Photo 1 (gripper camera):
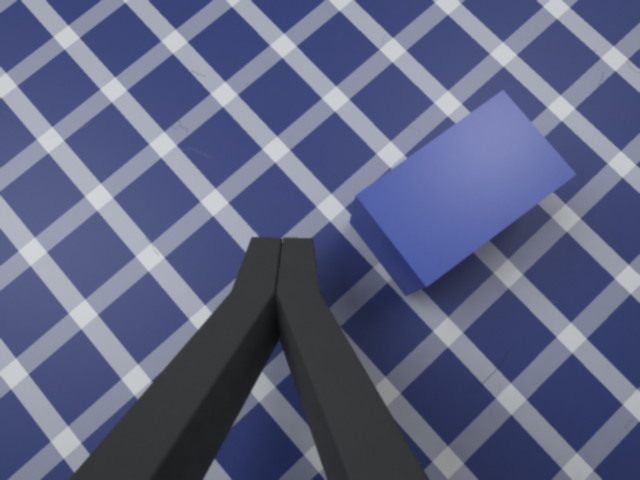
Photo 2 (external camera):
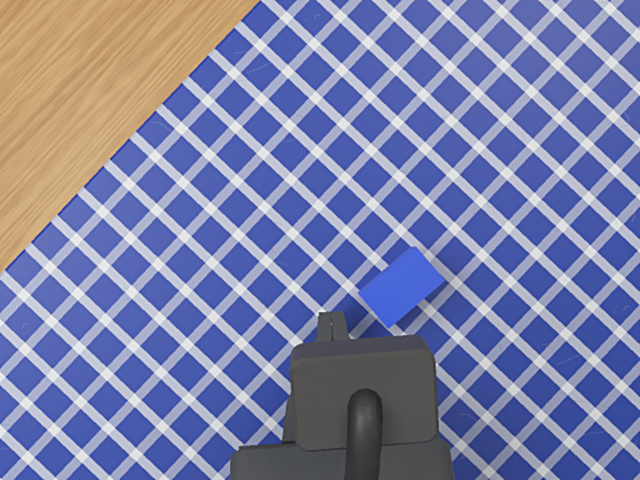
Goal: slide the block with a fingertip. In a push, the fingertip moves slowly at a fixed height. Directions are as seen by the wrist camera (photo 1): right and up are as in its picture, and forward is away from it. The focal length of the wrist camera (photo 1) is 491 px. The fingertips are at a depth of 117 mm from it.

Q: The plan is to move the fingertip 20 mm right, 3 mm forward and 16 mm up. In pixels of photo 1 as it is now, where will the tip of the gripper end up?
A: (367, 196)

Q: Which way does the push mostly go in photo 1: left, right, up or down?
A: right

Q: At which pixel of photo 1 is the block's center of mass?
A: (450, 201)

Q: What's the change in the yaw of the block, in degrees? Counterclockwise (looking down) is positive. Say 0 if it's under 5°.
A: -17
